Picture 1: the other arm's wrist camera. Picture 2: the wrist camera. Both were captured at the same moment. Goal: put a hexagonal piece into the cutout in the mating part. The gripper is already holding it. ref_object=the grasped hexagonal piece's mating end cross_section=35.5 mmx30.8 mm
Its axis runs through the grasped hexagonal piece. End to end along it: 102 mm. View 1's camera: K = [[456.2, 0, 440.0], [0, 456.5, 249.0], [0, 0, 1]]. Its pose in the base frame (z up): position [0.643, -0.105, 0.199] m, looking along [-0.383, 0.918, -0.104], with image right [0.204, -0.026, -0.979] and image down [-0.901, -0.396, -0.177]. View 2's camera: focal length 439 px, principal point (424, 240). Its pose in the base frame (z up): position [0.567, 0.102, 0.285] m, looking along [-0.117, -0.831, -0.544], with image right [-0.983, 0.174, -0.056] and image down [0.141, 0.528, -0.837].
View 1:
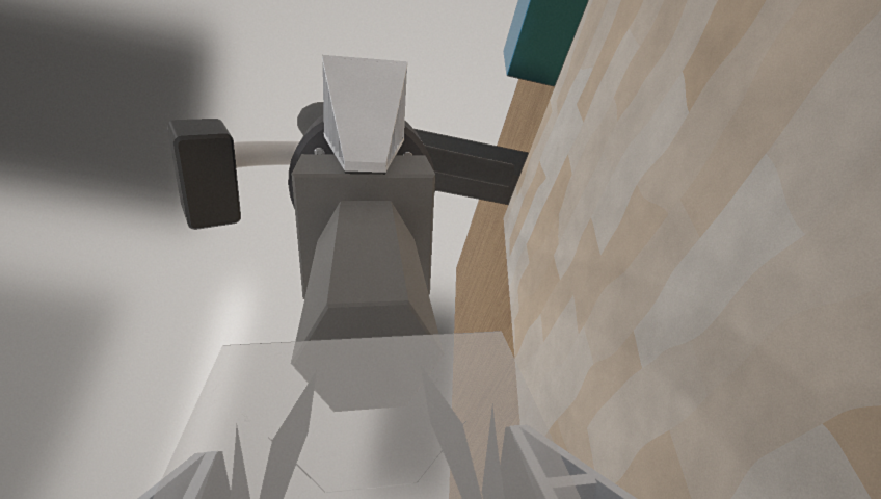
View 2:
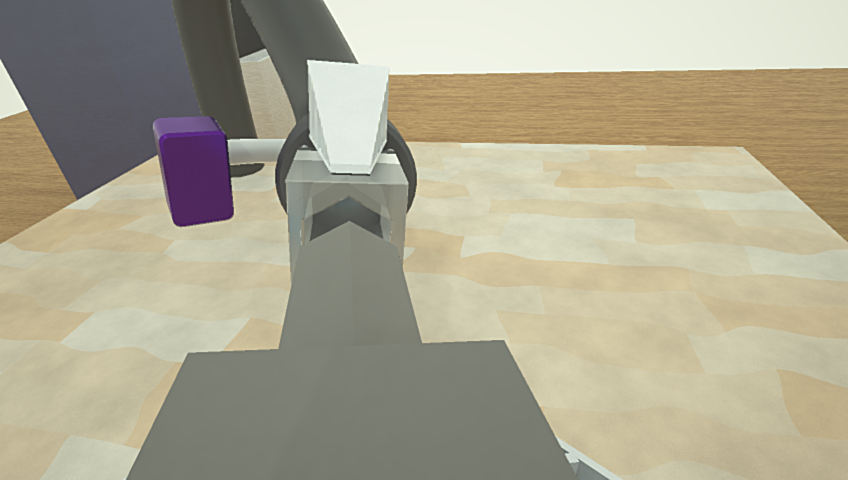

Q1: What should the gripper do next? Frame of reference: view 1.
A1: It's lined up and straight, so push it straight in.
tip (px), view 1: (369, 360)
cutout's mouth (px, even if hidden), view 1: (370, 427)
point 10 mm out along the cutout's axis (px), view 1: (369, 391)
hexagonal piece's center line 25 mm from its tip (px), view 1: (368, 304)
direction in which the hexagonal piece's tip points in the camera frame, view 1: [0.15, 0.42, -0.90]
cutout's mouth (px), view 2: (348, 243)
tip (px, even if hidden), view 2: (348, 270)
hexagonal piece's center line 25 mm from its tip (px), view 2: (350, 313)
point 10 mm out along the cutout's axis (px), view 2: (348, 255)
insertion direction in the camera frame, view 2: [-0.17, -0.41, 0.89]
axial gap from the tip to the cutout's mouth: 20.4 mm
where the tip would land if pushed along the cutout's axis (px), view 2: (348, 244)
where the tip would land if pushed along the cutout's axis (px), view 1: (370, 427)

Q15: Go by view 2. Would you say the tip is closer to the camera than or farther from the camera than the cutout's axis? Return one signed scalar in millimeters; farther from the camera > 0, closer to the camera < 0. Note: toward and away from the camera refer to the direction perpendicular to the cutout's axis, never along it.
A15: 0.1
